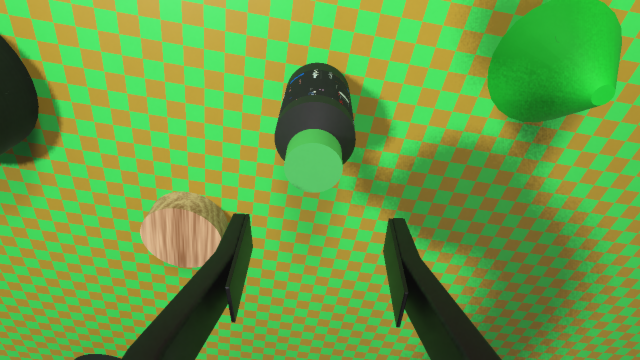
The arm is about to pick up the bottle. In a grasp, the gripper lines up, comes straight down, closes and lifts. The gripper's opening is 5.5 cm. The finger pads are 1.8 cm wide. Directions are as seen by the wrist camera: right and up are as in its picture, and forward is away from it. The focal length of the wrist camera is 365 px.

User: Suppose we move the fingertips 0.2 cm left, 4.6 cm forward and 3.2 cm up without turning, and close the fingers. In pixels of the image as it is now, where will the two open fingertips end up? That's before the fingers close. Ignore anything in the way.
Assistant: (264, 159) and (367, 162)

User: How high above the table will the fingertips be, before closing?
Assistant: 7.5 cm

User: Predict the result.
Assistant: It's held firmly, and lifts cleanly.

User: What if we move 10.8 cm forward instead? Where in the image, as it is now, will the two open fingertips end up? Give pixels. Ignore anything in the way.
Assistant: (280, 209) and (358, 211)

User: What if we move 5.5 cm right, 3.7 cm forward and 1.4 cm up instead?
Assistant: (372, 193) and (479, 196)

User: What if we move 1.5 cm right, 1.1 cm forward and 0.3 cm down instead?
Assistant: (289, 234) and (414, 238)

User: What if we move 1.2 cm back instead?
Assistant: (245, 235) and (391, 239)

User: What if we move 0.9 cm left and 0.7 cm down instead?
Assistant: (229, 248) and (363, 252)

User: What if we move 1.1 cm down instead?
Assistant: (251, 258) and (385, 262)

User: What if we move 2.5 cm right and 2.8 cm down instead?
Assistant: (311, 298) and (445, 302)

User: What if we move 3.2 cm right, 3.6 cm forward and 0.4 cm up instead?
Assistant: (328, 212) and (436, 215)
